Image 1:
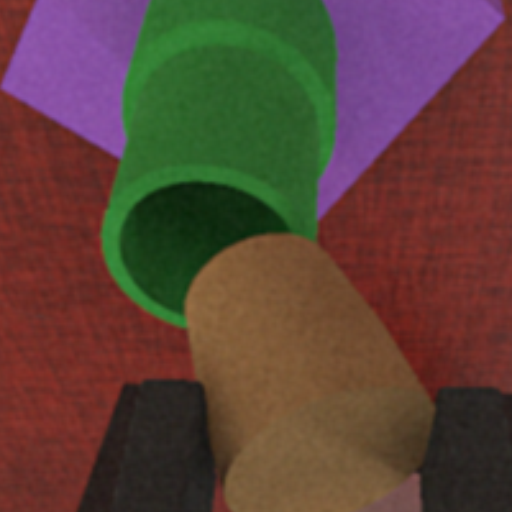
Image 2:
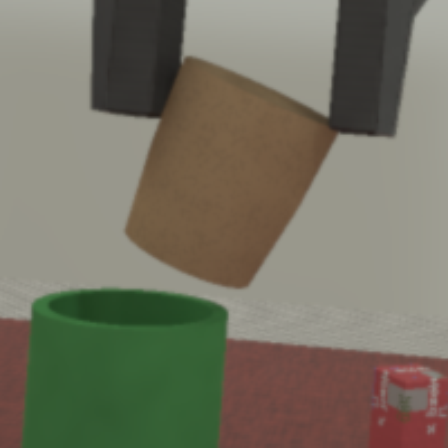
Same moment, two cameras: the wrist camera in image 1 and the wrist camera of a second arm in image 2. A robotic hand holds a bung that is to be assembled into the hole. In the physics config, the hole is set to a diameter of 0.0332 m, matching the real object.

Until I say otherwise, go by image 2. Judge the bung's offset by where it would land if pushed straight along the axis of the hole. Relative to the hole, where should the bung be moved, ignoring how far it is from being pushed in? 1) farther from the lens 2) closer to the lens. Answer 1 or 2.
1
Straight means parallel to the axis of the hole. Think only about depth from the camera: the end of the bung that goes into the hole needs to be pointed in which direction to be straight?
Toward the camera
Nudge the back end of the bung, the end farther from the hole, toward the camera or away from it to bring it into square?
Away from it
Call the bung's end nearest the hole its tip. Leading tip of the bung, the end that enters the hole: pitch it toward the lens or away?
Toward the lens
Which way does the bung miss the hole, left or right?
right
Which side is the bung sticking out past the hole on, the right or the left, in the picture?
right
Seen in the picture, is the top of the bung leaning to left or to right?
right
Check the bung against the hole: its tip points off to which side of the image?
Left
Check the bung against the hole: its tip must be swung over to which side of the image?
Right
